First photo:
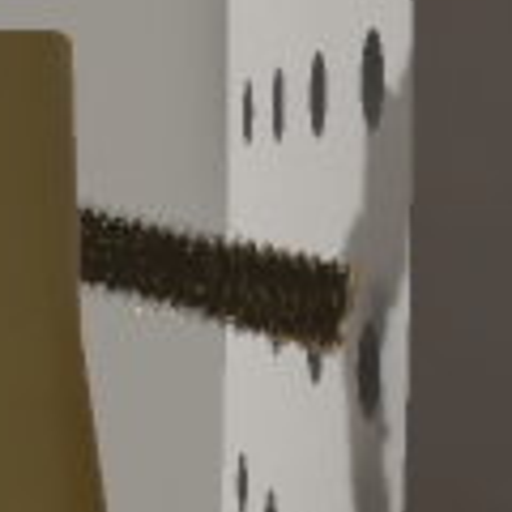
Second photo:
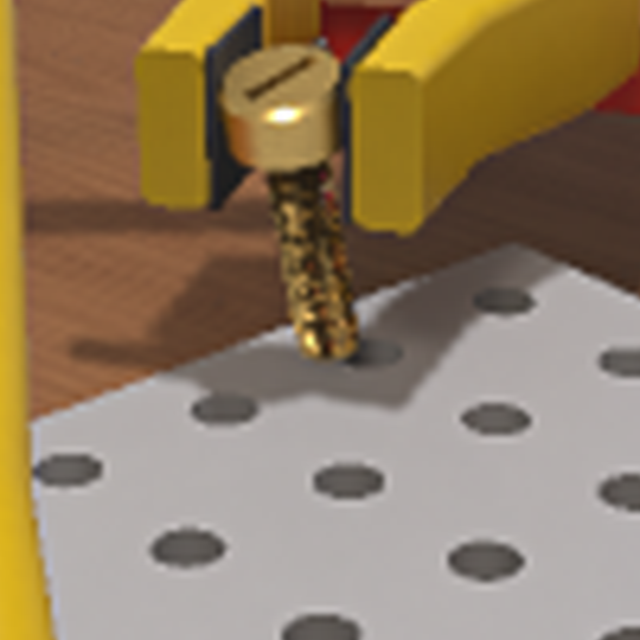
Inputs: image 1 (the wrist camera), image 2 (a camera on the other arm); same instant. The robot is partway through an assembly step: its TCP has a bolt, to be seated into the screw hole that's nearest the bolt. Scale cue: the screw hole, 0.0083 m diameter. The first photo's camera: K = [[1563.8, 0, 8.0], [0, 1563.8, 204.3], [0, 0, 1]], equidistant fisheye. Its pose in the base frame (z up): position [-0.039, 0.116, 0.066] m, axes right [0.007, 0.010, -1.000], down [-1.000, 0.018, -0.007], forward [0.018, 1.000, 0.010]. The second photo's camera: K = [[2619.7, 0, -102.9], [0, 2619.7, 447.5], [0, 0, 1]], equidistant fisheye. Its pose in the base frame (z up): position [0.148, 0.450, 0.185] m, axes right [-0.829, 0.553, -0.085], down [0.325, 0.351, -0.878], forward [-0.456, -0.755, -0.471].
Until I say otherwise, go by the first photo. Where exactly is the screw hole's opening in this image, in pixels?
(368, 372)

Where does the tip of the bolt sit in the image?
(344, 310)

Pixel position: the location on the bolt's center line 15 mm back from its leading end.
(156, 264)

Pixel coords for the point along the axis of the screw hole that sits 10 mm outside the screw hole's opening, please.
(243, 372)

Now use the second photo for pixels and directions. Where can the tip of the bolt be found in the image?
(329, 342)

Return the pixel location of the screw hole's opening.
(370, 353)

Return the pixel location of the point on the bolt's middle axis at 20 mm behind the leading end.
(305, 211)

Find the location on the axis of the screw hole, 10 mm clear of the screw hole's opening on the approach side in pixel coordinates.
(369, 280)

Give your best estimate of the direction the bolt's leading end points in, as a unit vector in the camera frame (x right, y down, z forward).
[0.24, 0.75, 0.61]

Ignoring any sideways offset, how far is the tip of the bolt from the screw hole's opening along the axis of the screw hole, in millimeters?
2.4 mm

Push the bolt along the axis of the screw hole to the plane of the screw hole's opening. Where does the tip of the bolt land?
(329, 360)

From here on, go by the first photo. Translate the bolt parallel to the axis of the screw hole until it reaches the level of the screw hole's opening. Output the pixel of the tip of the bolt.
(374, 310)

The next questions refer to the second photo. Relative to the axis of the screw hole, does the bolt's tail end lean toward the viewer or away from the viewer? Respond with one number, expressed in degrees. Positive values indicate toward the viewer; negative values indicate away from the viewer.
12

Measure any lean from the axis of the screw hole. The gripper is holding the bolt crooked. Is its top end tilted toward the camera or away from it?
toward

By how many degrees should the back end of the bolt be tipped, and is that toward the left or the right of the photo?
7°, toward the right.

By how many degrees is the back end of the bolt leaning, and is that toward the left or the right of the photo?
7°, toward the left.

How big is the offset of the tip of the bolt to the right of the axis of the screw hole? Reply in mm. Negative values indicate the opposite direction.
-5.0

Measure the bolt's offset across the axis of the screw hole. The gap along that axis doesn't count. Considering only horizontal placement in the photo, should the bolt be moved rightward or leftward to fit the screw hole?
It should be moved rightward.

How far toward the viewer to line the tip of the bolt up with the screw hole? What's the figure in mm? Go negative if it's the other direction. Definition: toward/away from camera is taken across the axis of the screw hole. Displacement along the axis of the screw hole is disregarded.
-1.9
